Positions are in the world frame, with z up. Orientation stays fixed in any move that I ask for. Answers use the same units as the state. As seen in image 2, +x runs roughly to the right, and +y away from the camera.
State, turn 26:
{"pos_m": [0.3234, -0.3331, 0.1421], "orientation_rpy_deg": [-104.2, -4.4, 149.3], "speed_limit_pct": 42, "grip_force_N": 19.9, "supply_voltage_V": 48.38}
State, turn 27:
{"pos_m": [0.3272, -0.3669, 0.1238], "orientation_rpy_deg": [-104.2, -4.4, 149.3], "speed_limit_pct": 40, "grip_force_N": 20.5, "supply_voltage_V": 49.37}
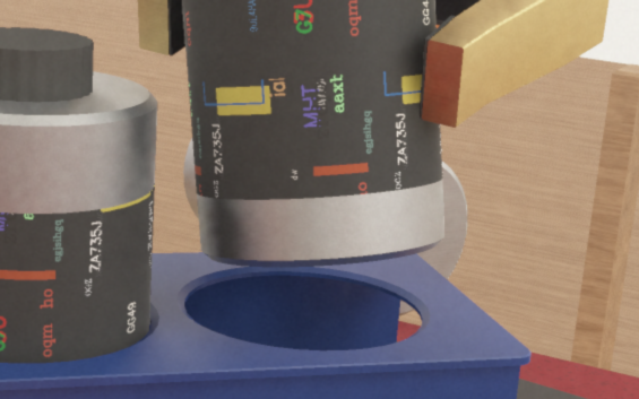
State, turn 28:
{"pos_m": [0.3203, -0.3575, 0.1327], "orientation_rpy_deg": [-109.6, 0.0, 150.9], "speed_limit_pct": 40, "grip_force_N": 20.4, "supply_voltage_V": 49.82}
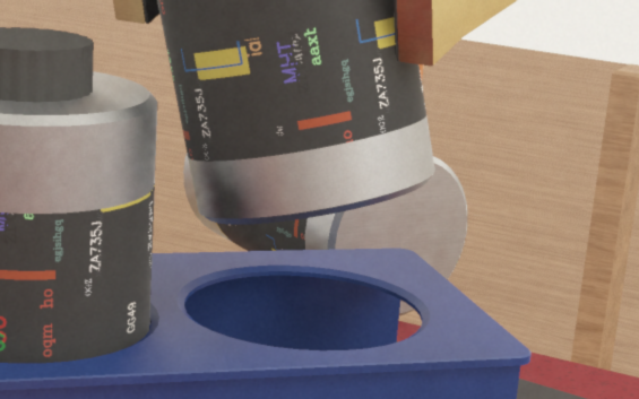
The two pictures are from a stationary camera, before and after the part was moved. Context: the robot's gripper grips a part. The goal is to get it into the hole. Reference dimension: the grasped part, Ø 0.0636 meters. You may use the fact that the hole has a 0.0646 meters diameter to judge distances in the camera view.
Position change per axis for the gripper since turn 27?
[-0.0069, 0.0094, 0.0089]

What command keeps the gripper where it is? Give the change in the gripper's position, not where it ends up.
[0.0000, 0.0000, 0.0000]
